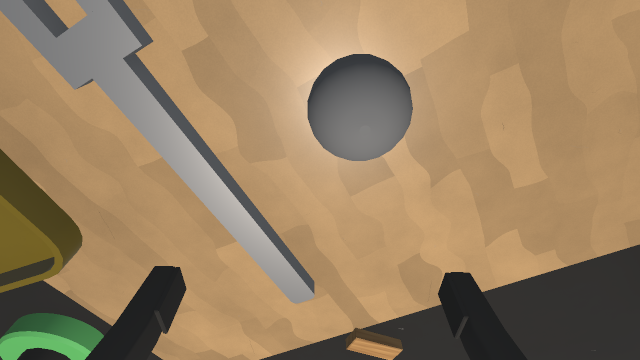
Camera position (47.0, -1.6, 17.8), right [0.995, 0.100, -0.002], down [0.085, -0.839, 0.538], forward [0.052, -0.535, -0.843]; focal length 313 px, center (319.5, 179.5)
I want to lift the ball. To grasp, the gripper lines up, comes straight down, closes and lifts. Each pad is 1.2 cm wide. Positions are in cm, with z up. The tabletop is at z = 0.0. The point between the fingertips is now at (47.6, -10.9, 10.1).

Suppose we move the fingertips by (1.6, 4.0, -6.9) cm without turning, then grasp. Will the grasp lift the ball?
Yes
